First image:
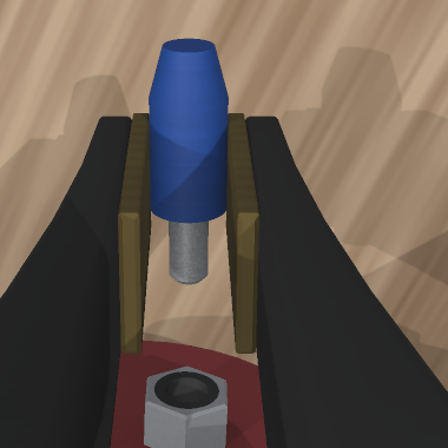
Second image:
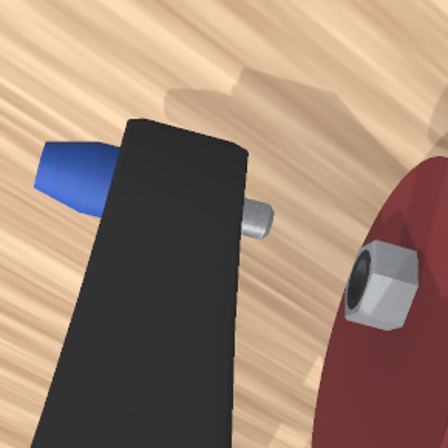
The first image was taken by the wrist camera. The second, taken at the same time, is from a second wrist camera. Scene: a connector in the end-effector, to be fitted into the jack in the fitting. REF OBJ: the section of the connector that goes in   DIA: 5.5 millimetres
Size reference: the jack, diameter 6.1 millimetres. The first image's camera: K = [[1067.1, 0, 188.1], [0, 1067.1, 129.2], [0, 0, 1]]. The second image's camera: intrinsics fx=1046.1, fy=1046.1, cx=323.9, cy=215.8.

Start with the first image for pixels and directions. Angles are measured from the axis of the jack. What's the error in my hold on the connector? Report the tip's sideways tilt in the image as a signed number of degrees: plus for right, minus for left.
2.1°

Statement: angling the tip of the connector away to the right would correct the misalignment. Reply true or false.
false

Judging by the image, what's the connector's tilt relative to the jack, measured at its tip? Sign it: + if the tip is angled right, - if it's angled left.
2.1°

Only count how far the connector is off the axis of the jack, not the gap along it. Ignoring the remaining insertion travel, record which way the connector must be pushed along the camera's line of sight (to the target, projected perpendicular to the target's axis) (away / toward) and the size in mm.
Toward, 6.5 mm

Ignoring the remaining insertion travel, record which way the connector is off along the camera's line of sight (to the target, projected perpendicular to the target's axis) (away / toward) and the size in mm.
Away, 6.5 mm
